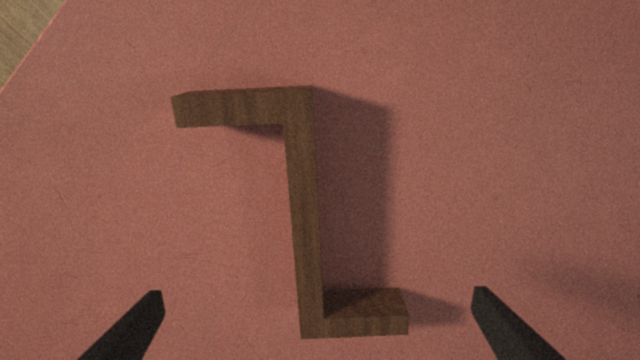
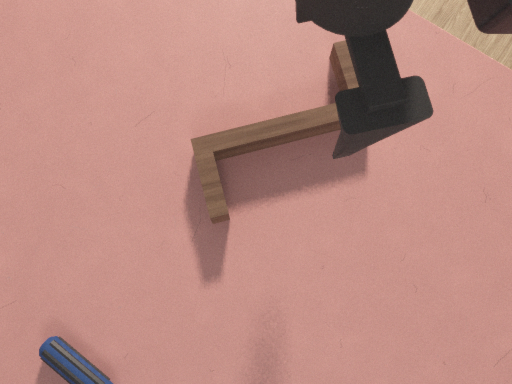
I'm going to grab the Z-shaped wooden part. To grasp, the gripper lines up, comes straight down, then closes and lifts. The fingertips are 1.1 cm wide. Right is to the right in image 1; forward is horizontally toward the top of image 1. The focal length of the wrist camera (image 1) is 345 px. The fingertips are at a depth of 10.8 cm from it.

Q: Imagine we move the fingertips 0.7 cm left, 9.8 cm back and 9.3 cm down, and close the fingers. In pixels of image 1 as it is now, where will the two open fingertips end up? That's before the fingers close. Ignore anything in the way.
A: (234, 327) and (380, 325)

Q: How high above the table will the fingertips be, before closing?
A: 1.6 cm

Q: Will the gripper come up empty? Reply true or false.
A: true

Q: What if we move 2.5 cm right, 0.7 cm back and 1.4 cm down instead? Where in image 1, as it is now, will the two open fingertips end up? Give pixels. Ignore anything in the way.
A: (252, 289) and (520, 286)
